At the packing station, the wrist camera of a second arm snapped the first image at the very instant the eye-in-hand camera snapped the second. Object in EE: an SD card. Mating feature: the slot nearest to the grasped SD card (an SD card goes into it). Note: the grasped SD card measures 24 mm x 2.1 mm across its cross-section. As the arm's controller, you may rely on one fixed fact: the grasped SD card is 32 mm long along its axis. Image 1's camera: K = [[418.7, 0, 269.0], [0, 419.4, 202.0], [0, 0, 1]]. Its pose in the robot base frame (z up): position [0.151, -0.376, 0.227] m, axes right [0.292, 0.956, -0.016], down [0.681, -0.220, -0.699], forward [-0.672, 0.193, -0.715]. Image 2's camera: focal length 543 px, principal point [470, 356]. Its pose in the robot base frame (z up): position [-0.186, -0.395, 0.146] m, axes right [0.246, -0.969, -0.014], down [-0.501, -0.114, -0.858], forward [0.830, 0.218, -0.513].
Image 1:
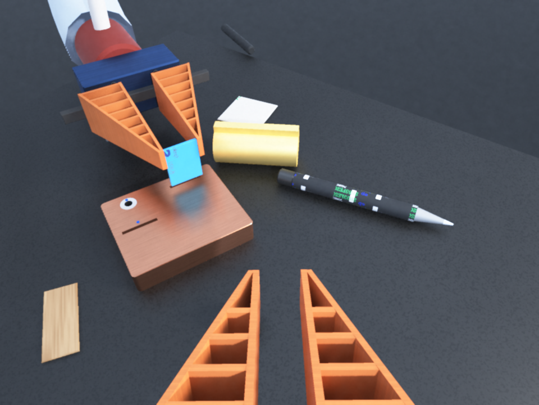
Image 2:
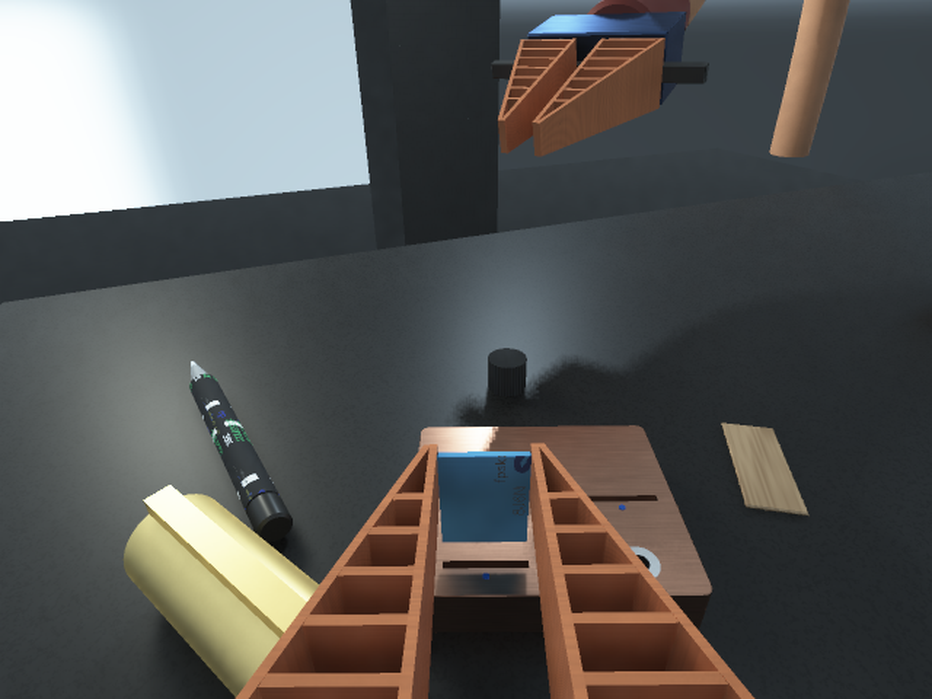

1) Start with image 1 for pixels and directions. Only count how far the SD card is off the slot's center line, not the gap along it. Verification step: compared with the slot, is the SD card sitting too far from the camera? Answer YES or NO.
NO

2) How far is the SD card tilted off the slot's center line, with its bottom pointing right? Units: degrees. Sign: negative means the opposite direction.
0

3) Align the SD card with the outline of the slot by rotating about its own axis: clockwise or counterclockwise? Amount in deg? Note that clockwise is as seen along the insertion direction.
0°
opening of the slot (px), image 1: [185, 181]
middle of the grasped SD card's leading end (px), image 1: [187, 179]
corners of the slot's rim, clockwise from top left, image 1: [169, 186], [199, 174], [201, 176], [170, 188]
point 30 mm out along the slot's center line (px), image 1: [178, 149]
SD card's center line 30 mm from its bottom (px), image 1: [180, 146]
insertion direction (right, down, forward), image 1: [0.02, 0.70, 0.72]
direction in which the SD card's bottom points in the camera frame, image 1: [0.02, 0.70, 0.72]
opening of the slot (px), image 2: [485, 564]
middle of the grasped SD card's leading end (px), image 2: [484, 539]
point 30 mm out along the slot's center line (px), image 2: [485, 486]
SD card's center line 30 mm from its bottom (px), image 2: [484, 459]
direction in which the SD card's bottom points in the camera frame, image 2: [0.01, 0.86, 0.51]
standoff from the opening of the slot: 5 mm
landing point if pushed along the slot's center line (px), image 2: [484, 551]
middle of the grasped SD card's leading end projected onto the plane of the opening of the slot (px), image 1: [188, 184]
